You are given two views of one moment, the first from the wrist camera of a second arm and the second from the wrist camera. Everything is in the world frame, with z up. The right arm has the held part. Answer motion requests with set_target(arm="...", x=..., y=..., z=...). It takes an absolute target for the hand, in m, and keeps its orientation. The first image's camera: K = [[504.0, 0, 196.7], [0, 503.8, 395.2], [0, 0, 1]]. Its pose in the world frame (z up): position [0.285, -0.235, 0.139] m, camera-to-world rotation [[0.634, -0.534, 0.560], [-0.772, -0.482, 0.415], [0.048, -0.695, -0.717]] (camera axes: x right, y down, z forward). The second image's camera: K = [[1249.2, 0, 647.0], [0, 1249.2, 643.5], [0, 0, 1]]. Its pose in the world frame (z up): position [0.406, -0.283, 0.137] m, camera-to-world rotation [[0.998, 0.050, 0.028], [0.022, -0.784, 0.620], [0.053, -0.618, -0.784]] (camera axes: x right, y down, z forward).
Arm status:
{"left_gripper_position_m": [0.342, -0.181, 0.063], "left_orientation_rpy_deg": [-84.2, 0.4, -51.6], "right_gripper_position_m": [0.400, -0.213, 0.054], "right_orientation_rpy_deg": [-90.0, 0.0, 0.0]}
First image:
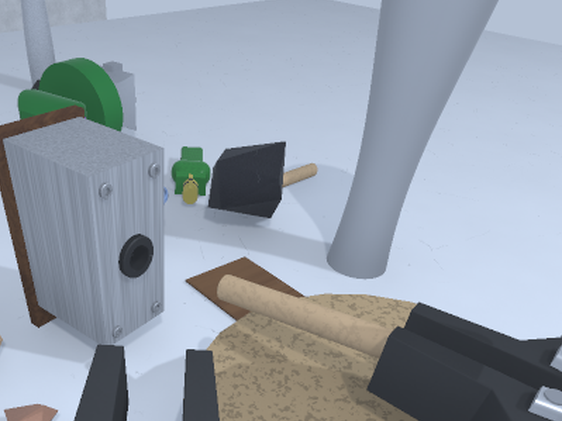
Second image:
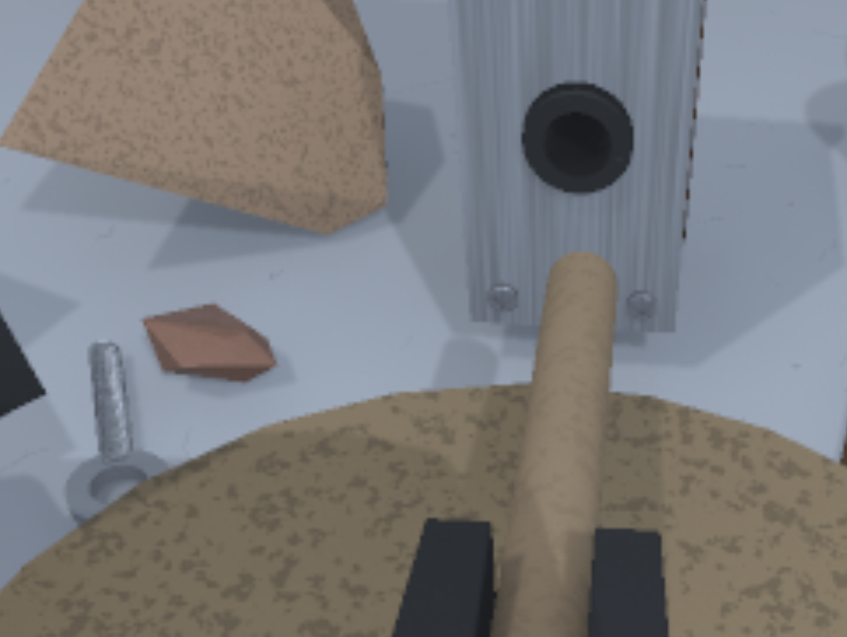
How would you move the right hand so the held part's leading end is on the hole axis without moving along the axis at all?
set_target(arm="right", x=0.397, y=-0.213, z=0.051)
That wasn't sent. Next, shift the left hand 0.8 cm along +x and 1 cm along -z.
set_target(arm="left", x=0.350, y=-0.181, z=0.053)
